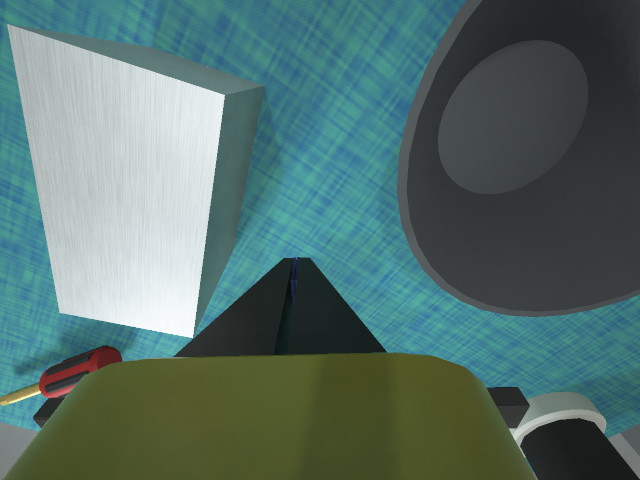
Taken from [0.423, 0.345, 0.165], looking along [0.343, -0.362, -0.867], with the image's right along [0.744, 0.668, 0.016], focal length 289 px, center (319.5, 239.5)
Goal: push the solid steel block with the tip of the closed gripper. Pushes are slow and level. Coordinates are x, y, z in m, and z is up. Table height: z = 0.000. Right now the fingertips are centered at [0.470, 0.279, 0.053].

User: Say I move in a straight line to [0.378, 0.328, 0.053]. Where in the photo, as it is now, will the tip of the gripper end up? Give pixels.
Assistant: [168, 11]

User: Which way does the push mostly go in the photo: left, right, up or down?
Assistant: up

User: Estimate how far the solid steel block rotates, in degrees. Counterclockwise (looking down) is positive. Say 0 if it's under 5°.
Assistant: 26

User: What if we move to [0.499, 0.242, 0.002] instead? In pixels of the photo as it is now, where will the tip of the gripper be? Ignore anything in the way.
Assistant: [299, 281]

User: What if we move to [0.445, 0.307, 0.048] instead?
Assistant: [294, 191]
